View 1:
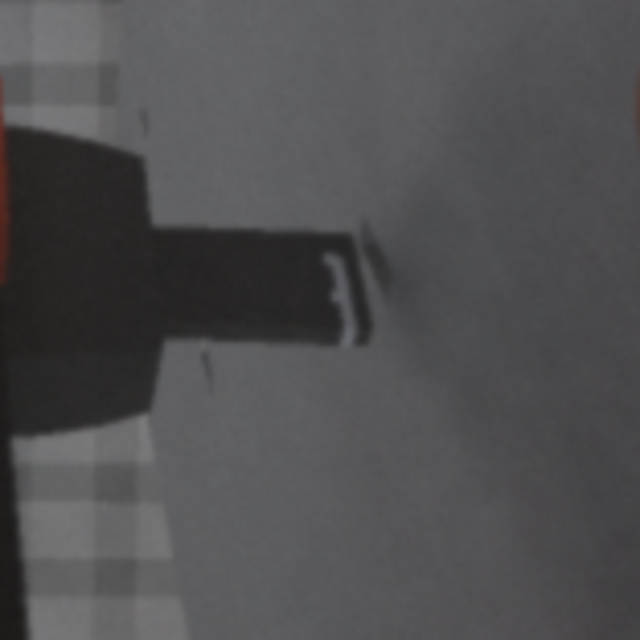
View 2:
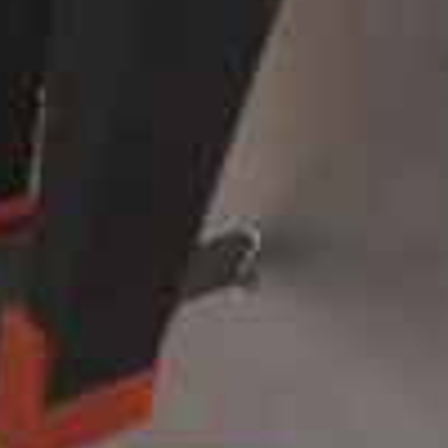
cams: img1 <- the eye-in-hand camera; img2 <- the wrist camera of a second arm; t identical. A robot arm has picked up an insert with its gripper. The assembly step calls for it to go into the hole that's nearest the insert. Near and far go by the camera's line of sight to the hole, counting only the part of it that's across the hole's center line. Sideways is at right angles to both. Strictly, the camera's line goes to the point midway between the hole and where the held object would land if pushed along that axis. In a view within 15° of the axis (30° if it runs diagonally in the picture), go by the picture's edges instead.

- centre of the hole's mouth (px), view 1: (375, 257)
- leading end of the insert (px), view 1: (361, 288)
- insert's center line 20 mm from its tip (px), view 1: (79, 278)
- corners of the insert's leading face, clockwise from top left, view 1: (353, 232), (374, 329), (369, 347), (348, 250)
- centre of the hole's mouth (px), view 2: (250, 260)
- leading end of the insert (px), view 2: (252, 253)
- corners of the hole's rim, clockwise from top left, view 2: (244, 225), (260, 232), (256, 294), (240, 287)
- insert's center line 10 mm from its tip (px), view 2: (190, 273)
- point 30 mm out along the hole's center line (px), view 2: (51, 326)
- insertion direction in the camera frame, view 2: [0.72, -0.24, 0.65]
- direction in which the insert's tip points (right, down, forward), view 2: [0.72, -0.24, 0.65]
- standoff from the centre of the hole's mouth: 1.3 mm
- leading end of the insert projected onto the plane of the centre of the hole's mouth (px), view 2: (259, 251)
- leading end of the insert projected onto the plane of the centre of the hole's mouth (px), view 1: (379, 289)
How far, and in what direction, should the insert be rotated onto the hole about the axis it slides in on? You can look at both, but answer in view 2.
25 degrees counterclockwise
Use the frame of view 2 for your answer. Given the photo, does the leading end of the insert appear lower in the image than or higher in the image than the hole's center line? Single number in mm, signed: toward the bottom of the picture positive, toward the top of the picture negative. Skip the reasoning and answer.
-0.7
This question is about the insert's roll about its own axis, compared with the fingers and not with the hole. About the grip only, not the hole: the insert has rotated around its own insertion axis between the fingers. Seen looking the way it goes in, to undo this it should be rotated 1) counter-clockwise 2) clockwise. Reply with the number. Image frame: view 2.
1
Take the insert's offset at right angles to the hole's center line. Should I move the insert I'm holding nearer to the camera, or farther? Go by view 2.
I should move it farther.
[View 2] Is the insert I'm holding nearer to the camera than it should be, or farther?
It's nearer than it should be.
